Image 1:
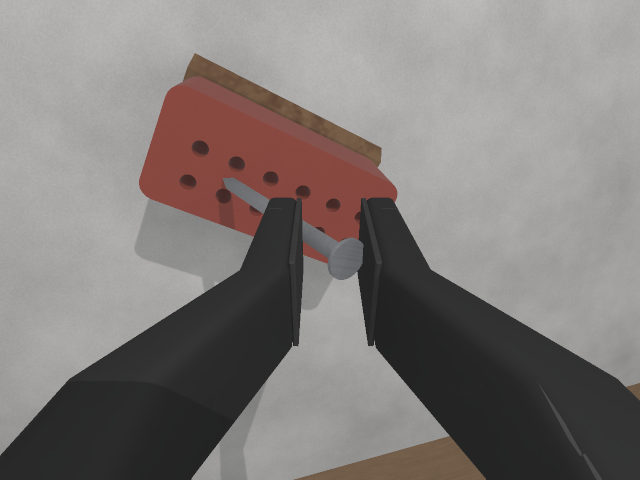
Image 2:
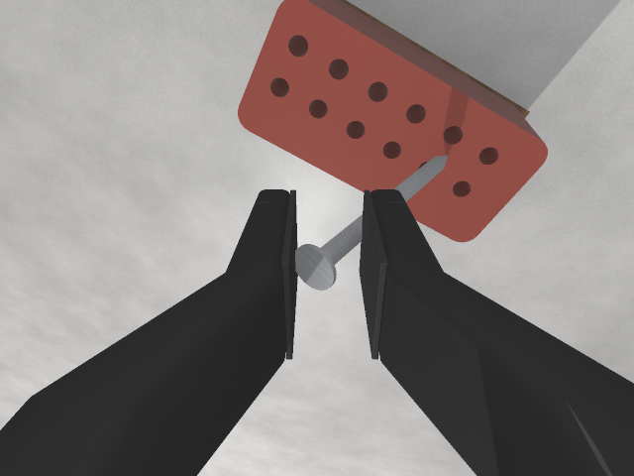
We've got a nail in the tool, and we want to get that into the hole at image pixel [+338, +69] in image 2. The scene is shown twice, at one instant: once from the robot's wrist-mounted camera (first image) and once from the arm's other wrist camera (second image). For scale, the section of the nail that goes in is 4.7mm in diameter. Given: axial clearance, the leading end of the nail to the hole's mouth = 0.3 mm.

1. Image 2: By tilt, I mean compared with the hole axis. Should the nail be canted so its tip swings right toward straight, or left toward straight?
Left

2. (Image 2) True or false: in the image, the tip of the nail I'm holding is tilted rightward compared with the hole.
True

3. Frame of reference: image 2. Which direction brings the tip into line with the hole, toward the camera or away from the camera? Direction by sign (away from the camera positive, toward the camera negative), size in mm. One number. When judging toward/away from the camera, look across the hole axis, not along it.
-28.7

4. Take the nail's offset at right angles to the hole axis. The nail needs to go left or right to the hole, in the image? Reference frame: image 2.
Left

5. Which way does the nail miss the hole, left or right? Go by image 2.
right
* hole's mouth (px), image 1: [318, 233]
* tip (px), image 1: [223, 178]
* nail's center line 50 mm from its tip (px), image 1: [298, 227]
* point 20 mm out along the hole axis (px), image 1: [325, 258]
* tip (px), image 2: [446, 156]
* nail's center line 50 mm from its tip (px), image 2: [365, 224]
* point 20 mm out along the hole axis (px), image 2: [330, 87]
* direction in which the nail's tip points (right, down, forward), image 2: [0.59, -0.45, 0.67]
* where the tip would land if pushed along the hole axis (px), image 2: [446, 155]
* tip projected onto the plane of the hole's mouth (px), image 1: [223, 178]
